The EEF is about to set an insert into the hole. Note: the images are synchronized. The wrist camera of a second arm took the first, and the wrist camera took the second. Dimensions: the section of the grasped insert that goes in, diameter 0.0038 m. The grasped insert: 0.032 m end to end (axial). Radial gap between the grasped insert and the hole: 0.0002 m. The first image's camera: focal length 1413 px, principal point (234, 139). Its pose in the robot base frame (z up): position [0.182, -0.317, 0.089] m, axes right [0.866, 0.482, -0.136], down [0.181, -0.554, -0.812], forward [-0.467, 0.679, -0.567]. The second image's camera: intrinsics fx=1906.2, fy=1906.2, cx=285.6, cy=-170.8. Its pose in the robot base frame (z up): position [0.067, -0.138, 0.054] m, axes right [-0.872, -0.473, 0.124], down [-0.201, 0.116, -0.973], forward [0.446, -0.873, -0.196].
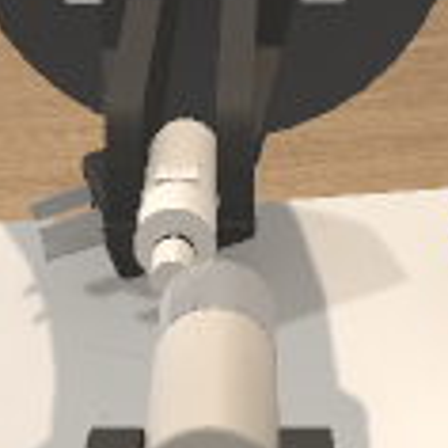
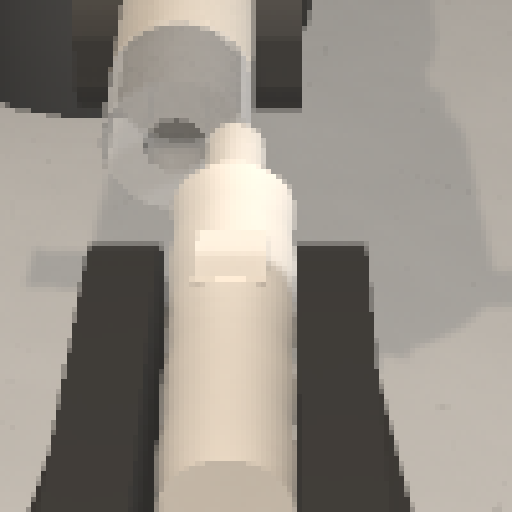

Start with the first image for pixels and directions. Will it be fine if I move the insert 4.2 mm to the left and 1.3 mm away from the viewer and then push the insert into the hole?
No. That move goes the wrong way. Shift the insert 4.2 mm to the right and 1.3 mm away from the viewer. Then guide it straight in.
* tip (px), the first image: (171, 279)
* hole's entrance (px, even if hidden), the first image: (217, 311)
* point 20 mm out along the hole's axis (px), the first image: (221, 211)
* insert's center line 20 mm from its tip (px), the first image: (180, 191)
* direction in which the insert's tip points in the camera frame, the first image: [-0.01, 0.36, -0.93]
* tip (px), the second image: (235, 146)
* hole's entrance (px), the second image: (175, 145)
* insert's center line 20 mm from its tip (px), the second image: (229, 355)
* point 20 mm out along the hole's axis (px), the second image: (158, 339)
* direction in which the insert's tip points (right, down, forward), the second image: [-0.01, -0.43, 0.90]
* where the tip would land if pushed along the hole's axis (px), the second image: (236, 124)
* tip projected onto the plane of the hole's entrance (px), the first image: (169, 294)
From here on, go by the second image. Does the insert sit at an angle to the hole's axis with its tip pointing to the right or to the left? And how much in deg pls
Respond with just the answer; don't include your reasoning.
0 degrees
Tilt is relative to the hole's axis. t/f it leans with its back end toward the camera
false
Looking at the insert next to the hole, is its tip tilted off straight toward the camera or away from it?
Its tip is tilted off toward the camera.
